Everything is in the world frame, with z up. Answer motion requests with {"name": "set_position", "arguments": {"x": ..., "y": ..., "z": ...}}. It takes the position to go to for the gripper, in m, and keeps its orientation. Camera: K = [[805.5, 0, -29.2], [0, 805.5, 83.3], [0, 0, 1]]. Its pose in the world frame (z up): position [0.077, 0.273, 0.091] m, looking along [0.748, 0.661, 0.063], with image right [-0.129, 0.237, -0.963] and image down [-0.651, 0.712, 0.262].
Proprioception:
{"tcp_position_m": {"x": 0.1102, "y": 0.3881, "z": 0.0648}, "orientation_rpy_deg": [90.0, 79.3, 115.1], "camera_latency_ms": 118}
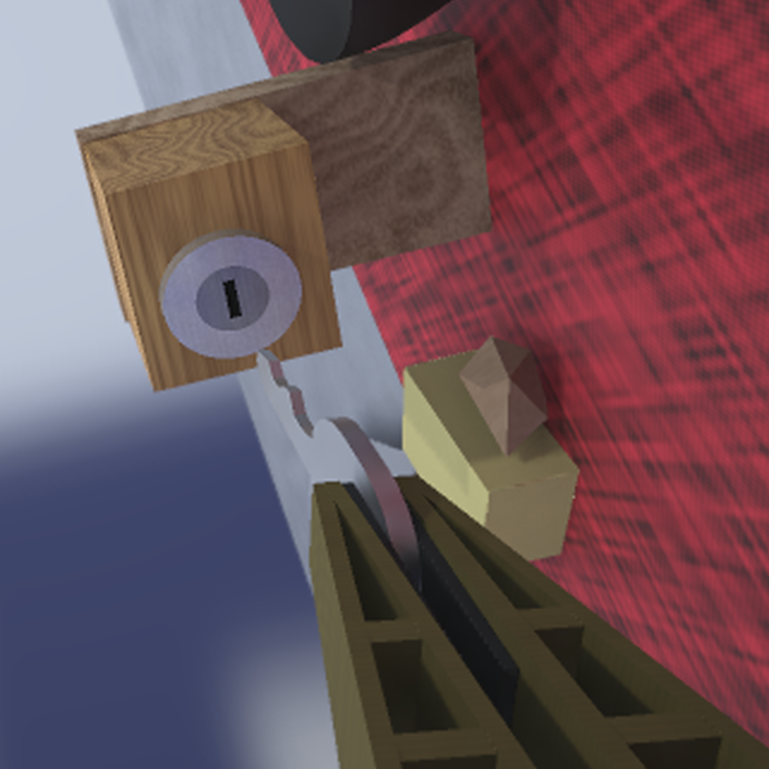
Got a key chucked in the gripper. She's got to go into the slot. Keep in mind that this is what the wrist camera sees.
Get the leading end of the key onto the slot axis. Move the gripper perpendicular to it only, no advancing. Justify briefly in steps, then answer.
Now at {"x": 0.1102, "y": 0.3881, "z": 0.0648}
Move by {"x": 0.0003, "y": -0.0007, "z": -0.0004}
x: 0.1102 + 0.0003 = 0.1105
y: 0.3881 - 0.0007 = 0.3874
z: 0.0648 - 0.0004 = 0.0644
So: {"name": "set_position", "arguments": {"x": 0.1105, "y": 0.3874, "z": 0.0644}}
